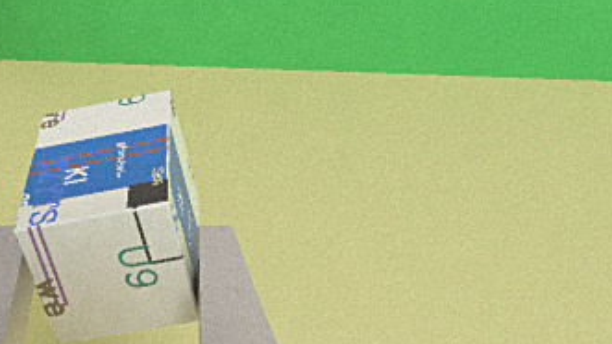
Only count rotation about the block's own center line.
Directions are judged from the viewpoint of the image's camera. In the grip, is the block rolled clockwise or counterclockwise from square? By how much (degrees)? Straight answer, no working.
counterclockwise, 13 deg
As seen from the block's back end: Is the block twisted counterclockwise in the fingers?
yes
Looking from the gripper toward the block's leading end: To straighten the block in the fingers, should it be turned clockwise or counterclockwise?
clockwise
